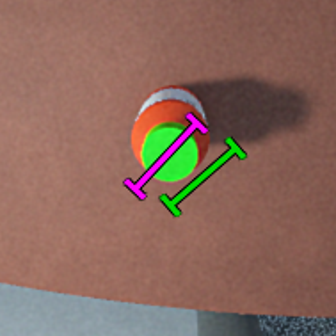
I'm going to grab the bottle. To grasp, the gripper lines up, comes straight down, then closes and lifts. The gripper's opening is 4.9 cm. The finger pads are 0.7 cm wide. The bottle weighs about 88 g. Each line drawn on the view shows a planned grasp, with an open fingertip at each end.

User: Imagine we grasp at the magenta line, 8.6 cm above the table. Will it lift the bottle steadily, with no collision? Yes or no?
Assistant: Yes
